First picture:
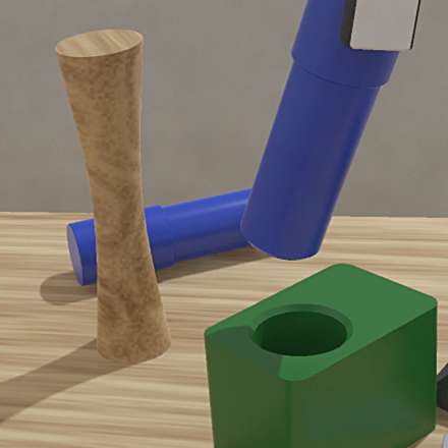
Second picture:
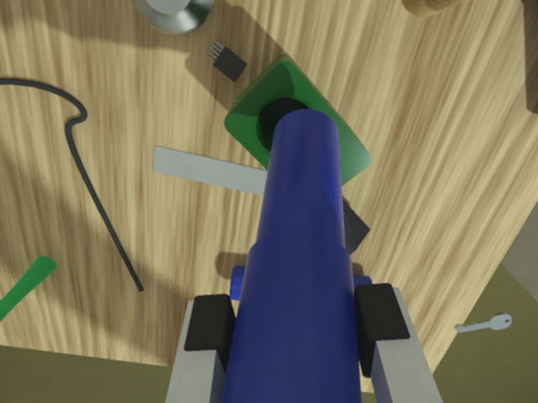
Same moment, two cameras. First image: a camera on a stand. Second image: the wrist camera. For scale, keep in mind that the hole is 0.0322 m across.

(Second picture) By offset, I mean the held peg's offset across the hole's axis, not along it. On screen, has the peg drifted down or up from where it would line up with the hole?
Up

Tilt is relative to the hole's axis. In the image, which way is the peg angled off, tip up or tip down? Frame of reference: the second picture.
Tip up
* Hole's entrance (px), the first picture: (300, 329)
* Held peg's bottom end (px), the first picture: (278, 240)
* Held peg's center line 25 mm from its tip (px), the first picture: (299, 179)
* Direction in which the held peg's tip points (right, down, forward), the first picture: [-0.16, 0.82, 0.55]
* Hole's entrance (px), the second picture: (285, 128)
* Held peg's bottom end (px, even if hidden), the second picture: (305, 135)
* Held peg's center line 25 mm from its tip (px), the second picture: (303, 171)
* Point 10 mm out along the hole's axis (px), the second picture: (285, 134)
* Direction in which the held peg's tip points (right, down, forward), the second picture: [0.11, -0.72, 0.69]
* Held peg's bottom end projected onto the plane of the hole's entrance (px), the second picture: (301, 118)
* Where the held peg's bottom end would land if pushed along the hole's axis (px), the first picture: (282, 317)

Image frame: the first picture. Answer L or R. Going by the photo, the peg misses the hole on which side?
L

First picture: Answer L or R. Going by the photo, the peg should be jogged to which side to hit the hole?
R

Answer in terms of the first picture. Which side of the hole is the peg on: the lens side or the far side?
the far side

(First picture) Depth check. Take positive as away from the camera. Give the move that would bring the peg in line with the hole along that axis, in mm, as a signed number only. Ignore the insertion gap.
-8.2
